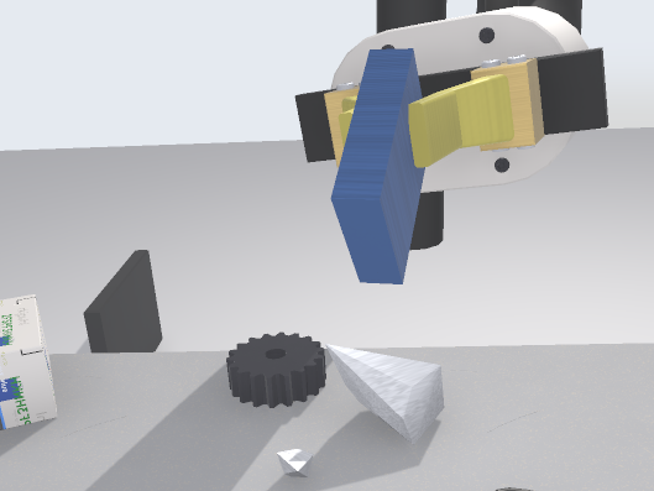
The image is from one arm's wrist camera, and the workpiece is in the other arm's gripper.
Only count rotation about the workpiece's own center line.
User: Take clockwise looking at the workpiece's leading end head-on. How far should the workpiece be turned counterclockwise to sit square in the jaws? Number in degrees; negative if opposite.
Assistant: 10
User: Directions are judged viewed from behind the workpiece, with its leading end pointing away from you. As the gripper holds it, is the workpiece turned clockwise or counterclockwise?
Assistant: counterclockwise
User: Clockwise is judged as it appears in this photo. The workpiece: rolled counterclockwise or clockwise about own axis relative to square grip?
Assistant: clockwise
